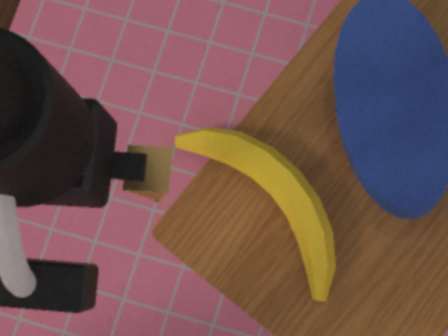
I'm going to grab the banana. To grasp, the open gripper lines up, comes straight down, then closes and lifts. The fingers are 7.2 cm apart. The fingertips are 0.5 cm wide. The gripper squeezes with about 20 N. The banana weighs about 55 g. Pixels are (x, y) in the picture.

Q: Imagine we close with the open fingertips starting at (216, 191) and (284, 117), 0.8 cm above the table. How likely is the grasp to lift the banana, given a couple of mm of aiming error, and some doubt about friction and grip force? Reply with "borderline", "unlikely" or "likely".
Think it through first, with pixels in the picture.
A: Way in: clear.
The fingers overlap it by 1.5 cm from their tips.
Width at the pads: 2.6 cm
Once gripped, the pads press on it about 10° from head-on.
Weight: about 55 g
Center of mass: (275, 190), 3.3 cm horizontally from the middle of where it's gripped
The pads can hold that.
Answer: likely
